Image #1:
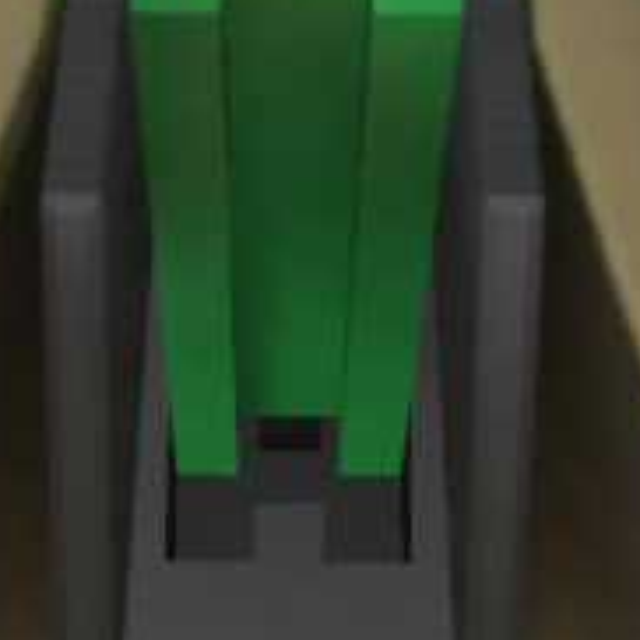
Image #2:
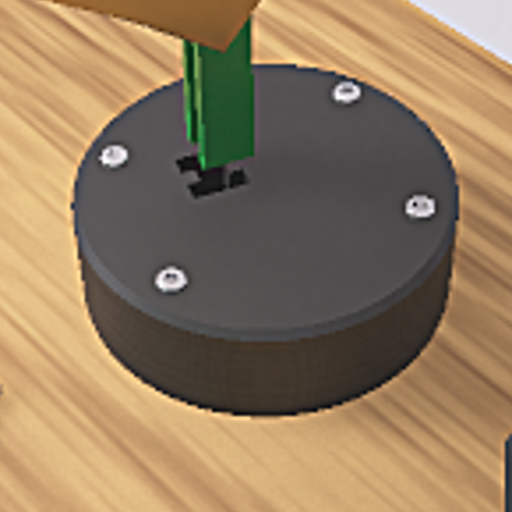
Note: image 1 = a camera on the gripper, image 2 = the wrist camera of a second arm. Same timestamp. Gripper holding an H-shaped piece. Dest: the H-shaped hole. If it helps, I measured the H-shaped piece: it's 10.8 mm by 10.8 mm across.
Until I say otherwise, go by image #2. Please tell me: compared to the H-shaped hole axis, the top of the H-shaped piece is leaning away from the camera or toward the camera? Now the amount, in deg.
0°

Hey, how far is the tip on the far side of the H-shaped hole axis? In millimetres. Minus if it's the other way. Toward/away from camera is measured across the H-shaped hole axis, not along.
0.7

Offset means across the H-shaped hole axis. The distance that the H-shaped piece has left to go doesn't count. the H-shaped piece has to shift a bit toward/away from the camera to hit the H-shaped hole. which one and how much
toward, 0.7 mm

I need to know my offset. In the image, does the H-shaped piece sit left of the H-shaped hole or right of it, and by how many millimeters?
Right of it, 2.0 mm

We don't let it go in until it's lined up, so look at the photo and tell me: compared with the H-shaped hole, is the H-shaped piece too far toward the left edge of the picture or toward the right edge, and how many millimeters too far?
Toward the right edge, 2.0 mm
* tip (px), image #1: (289, 367)
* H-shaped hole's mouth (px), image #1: (289, 441)
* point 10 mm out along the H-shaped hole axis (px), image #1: (290, 389)
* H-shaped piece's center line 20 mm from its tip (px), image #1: (291, 243)
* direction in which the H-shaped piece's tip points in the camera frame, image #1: [-0.05, 0.42, 0.91]
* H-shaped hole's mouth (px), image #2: (212, 171)
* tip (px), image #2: (220, 145)
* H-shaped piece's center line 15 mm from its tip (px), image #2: (218, 89)
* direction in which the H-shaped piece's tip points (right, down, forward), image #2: [0.03, 0.66, 0.75]
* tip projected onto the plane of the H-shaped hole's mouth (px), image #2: (221, 168)
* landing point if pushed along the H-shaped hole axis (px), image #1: (289, 401)
